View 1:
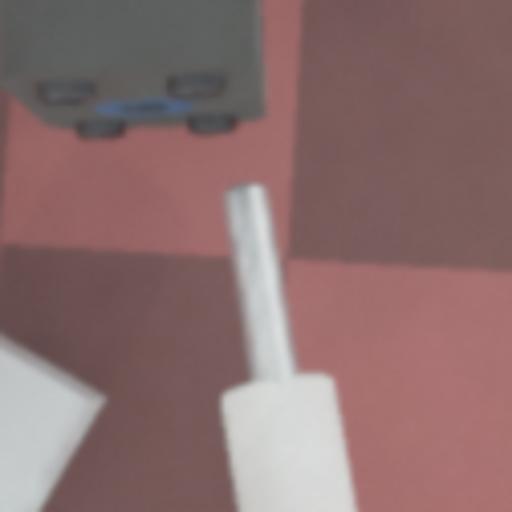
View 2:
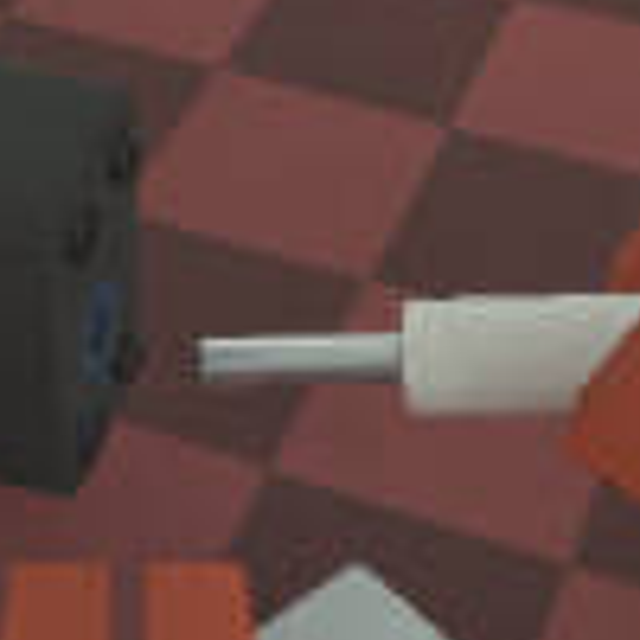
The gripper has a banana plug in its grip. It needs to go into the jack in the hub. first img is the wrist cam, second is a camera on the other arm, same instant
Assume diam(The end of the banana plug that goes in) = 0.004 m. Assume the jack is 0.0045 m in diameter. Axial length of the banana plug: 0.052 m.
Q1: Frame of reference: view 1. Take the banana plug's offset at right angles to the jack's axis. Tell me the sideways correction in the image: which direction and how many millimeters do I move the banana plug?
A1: Left, 8.0 mm

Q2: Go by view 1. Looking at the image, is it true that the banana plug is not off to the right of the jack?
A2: No

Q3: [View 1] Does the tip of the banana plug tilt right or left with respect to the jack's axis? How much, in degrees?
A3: 6° left

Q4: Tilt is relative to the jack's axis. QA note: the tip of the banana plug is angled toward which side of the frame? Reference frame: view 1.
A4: Left

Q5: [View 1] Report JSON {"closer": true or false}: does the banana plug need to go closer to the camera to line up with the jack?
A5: {"closer": true}

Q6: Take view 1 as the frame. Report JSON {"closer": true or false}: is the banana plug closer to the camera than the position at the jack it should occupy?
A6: {"closer": false}

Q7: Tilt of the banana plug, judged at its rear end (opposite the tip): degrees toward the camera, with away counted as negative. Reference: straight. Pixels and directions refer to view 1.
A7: 12°

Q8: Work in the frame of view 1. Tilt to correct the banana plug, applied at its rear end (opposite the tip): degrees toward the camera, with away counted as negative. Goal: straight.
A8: -12°
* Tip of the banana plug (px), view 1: [244, 188]
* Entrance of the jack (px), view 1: [145, 107]
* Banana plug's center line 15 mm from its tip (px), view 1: [271, 355]
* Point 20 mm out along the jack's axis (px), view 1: [154, 352]
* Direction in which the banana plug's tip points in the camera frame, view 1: [-0.17, -0.94, 0.30]
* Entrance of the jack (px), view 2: [99, 330]
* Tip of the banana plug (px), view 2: [199, 362]
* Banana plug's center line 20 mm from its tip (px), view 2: [436, 357]
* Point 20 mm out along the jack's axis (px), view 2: [344, 384]
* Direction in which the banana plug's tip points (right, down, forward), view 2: [-0.96, 0.06, 0.29]
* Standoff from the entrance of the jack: 6.1 mm
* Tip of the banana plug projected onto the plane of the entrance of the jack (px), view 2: [130, 347]
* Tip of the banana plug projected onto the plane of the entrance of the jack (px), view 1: [241, 118]

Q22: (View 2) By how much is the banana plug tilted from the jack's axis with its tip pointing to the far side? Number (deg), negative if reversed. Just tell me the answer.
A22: 4

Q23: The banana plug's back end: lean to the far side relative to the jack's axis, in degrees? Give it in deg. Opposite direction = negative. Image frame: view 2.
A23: -4
